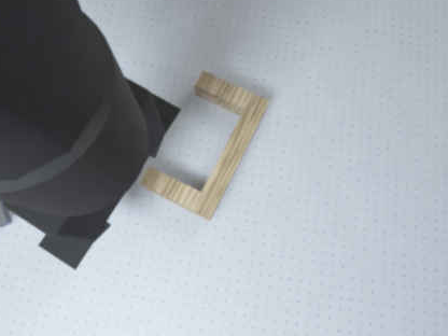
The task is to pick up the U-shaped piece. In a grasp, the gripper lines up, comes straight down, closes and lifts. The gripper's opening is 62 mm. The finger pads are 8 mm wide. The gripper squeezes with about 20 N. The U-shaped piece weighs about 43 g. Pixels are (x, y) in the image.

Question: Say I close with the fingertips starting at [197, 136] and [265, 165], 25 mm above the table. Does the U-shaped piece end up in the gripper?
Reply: No
